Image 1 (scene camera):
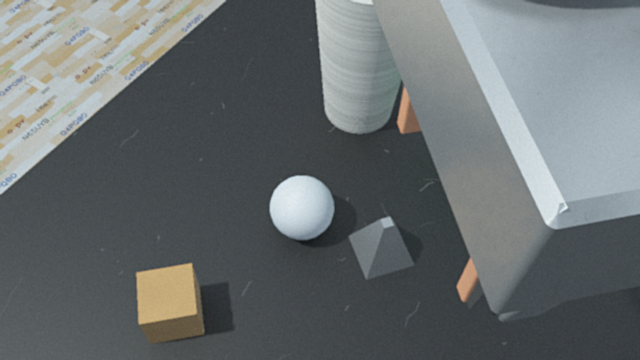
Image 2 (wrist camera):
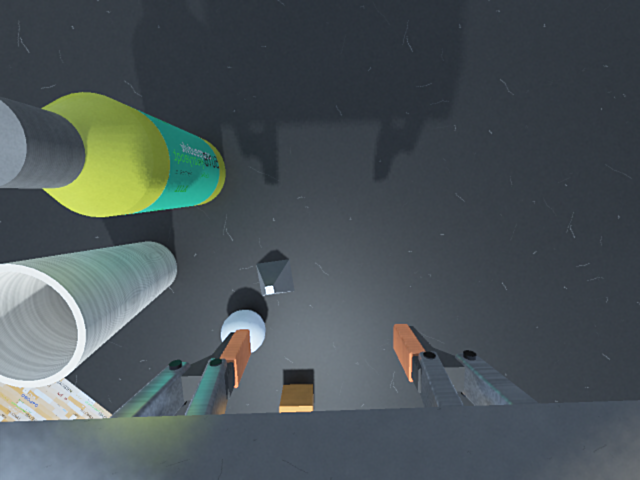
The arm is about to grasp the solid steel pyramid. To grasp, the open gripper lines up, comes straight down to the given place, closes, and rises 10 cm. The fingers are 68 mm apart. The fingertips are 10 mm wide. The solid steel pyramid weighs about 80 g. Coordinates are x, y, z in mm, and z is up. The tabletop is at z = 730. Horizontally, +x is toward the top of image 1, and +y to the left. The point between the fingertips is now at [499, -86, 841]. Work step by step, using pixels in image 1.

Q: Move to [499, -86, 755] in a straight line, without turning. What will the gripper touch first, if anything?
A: Path of the gripper's tip: [442, 201] to [411, 293]
Height above the table: 111 mm to 25 mm
After 80 mm, a finger hits the solid steel pyramid at [390, 218].
Answer: The solid steel pyramid
